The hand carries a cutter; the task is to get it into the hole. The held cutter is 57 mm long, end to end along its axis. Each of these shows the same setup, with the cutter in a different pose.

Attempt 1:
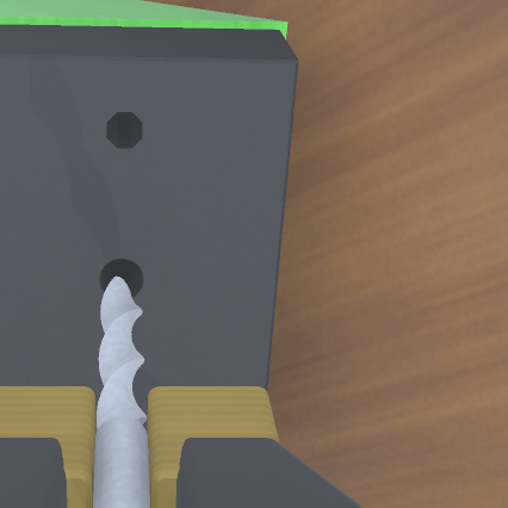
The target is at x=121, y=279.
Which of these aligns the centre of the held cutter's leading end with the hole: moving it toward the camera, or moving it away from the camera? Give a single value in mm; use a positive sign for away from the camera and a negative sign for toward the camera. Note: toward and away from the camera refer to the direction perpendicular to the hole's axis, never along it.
0.0
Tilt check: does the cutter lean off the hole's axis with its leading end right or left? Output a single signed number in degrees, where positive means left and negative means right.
0
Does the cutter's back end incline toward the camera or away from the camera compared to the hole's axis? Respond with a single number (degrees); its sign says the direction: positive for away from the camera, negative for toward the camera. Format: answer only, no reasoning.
0
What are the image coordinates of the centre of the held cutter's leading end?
x=121, y=294
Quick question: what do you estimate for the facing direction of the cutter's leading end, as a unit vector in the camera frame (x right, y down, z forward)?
[0.00, -0.49, 0.87]

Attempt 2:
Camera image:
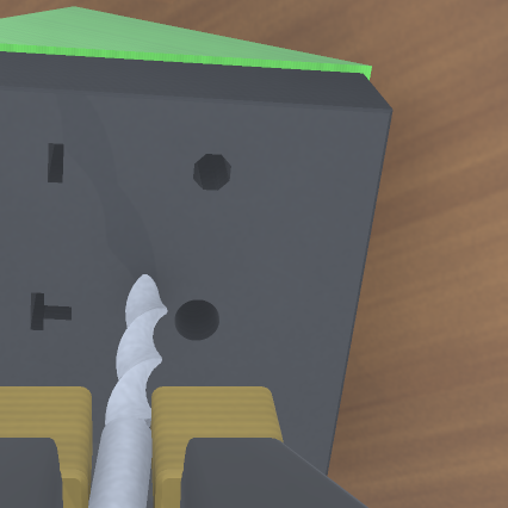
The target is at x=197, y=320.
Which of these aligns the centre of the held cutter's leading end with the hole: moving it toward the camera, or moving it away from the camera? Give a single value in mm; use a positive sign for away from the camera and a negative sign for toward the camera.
+4.4
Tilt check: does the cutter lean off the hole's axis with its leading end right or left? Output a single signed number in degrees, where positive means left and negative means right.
-5
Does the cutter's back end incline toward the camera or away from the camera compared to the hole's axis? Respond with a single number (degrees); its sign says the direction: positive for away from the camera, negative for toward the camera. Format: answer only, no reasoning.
0
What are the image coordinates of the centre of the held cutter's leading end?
x=149, y=292
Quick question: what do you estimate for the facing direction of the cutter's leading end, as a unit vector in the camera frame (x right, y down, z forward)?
[0.08, -0.50, 0.86]

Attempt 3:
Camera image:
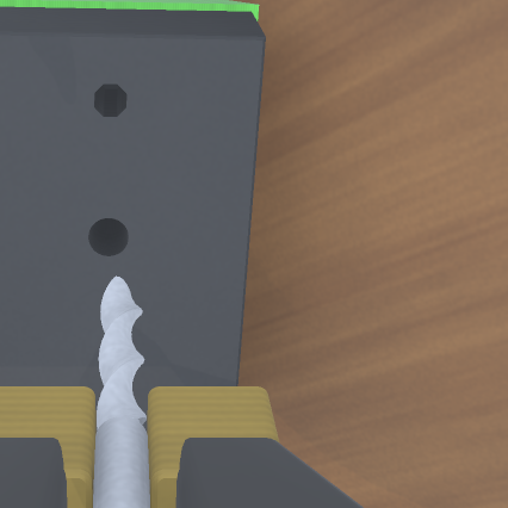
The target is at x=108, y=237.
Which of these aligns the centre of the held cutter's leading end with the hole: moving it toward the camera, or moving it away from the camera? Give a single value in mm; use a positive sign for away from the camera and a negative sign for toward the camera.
+0.6
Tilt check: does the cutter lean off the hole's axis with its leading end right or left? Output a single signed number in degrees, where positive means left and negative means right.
0
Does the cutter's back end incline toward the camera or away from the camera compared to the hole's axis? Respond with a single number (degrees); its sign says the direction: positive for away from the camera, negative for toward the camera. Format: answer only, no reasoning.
0
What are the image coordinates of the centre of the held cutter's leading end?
x=121, y=294
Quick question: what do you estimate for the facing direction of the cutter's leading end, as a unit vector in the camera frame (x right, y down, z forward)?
[0.00, -0.49, 0.87]

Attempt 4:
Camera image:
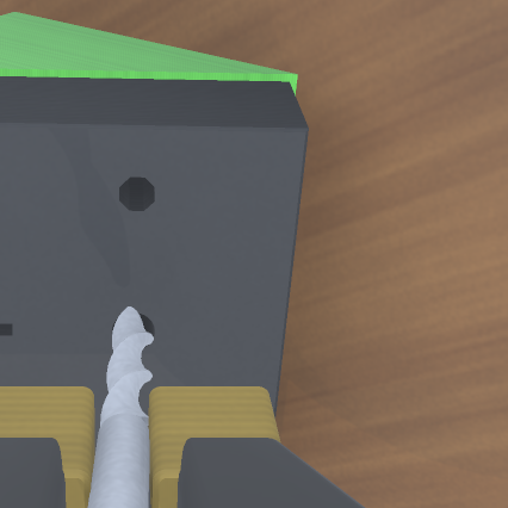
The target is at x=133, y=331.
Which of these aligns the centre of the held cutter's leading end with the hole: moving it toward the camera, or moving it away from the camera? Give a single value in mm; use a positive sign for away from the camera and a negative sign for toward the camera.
+3.5
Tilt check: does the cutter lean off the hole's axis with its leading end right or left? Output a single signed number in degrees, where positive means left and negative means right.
-2
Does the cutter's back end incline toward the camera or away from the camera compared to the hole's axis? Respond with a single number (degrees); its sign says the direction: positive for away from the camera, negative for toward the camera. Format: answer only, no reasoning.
-11
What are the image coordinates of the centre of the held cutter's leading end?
x=134, y=325
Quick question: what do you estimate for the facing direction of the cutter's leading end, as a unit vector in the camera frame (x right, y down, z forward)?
[0.04, -0.38, 0.92]

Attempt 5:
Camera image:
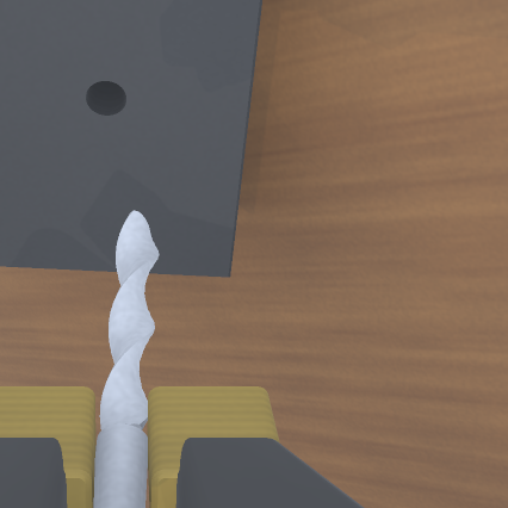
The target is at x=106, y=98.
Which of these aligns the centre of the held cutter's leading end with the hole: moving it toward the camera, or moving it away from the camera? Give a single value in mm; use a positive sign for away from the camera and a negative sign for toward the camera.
+3.6
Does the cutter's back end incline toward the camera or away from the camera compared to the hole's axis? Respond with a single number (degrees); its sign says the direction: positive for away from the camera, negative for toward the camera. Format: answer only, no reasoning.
-6
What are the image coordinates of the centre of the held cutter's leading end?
x=139, y=227
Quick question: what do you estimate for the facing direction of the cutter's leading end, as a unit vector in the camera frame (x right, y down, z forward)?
[0.06, -0.71, 0.70]

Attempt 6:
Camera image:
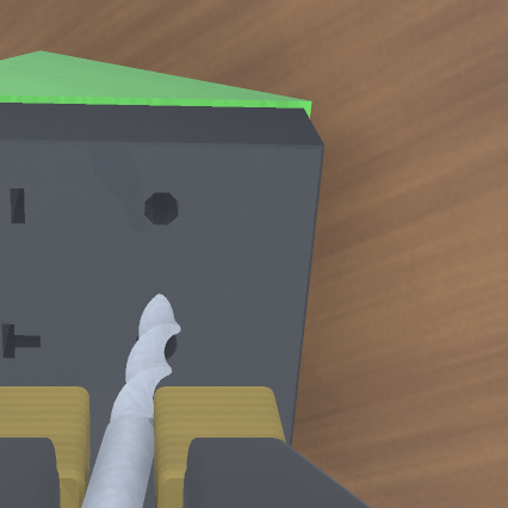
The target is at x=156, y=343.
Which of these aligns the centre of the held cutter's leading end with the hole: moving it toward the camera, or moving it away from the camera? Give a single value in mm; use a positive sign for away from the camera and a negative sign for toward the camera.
+8.2
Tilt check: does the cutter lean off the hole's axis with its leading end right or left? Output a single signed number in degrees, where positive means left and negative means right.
-7
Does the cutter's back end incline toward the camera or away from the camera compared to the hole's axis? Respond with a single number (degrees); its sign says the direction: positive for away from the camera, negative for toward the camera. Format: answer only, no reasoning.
-5
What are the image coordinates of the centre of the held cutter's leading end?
x=163, y=312
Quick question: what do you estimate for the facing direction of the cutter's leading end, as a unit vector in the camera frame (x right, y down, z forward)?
[0.13, -0.43, 0.90]

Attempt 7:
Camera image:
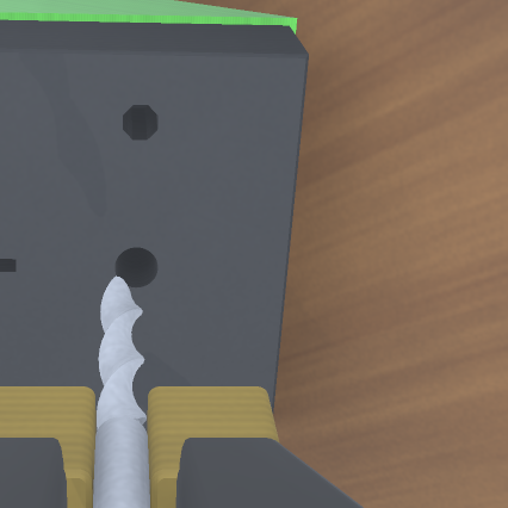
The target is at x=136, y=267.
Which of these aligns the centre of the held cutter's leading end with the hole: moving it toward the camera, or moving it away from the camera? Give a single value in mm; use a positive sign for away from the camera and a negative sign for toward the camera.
+0.4
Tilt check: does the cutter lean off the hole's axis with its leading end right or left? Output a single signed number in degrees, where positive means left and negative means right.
0
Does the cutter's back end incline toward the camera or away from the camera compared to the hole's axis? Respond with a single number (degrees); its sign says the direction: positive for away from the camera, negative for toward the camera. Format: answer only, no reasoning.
0
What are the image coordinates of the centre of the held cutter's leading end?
x=121, y=294
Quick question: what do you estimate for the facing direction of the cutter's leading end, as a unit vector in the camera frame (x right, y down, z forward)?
[0.00, -0.49, 0.87]

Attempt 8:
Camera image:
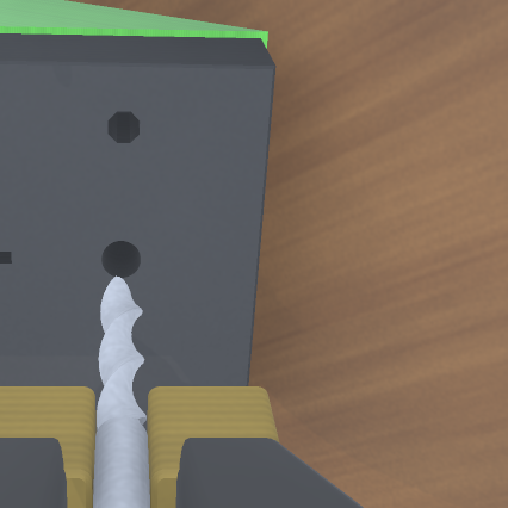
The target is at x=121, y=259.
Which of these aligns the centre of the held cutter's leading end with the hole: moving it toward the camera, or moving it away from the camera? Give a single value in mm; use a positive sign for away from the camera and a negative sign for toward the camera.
+4.4
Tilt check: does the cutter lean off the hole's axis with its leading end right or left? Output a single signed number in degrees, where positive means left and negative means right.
0
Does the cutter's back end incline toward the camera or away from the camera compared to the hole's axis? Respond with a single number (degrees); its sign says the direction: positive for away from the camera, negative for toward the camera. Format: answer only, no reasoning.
0
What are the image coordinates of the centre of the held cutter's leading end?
x=121, y=294
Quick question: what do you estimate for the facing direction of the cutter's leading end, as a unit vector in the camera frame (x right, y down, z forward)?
[0.00, -0.49, 0.87]
